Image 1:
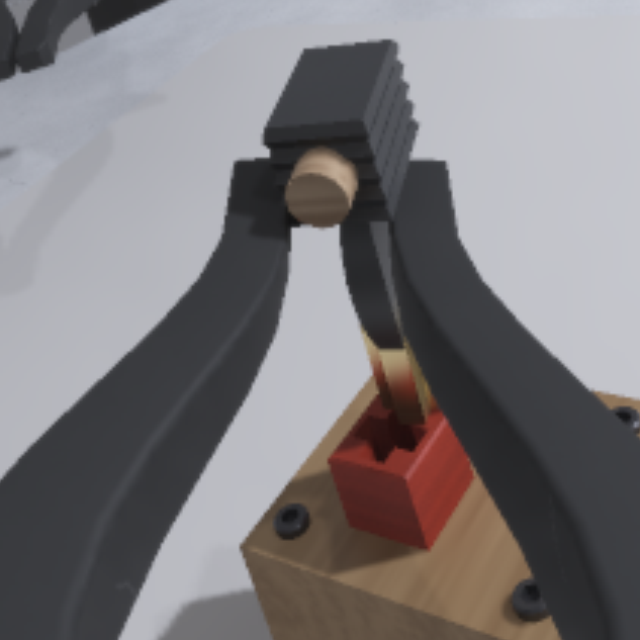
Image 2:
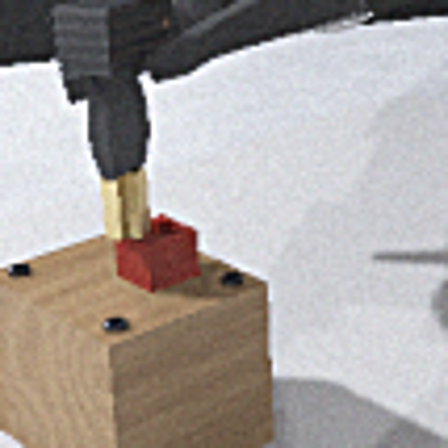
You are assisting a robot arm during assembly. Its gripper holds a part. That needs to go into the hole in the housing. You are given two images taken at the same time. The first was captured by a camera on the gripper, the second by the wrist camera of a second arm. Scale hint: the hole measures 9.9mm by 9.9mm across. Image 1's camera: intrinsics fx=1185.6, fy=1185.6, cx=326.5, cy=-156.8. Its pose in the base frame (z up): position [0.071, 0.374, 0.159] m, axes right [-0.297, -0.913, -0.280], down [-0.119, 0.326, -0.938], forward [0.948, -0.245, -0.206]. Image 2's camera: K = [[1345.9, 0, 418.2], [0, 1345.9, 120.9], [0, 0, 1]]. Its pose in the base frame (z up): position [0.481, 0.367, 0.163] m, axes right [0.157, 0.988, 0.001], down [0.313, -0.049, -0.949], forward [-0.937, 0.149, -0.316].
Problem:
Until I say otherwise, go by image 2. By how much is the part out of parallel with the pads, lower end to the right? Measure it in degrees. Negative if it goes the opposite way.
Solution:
-14
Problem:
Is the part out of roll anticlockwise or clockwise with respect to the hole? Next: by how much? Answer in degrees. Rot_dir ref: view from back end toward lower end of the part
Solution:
Anticlockwise, 20 degrees
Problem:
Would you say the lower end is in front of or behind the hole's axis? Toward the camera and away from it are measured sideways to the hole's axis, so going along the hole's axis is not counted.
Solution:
In front
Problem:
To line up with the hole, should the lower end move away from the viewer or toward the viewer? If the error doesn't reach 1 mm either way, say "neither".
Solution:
Away
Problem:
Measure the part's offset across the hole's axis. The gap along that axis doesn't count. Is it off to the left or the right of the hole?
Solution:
left
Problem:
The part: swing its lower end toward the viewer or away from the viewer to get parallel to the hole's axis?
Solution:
Away
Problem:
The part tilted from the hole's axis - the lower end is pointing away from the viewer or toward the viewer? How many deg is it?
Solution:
Toward, 5 degrees
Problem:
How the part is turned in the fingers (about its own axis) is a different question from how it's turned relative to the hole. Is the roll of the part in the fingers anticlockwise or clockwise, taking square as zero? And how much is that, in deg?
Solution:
Clockwise, 13 degrees
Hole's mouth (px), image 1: [390, 433]
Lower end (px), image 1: [419, 399]
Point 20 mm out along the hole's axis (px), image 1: [348, 304]
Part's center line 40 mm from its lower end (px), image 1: [349, 148]
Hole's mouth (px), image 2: [155, 228]
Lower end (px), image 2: [127, 233]
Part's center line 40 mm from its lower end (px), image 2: [113, 47]
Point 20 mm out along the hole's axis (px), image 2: [149, 140]
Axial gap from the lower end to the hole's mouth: 0.5 mm
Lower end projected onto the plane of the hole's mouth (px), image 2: [128, 235]
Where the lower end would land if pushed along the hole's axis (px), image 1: [420, 402]
